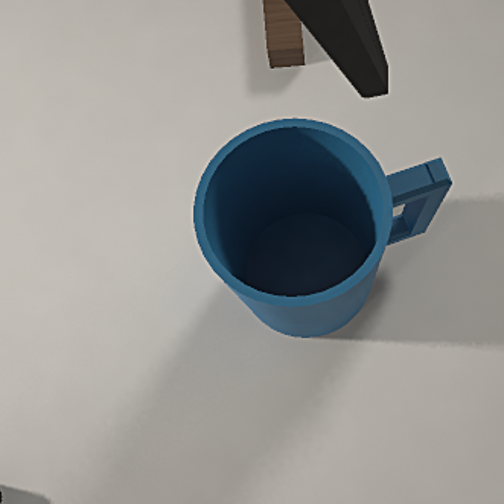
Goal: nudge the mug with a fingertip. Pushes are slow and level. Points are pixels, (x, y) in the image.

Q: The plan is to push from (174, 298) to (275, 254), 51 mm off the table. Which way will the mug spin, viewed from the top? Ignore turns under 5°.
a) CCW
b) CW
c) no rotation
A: c
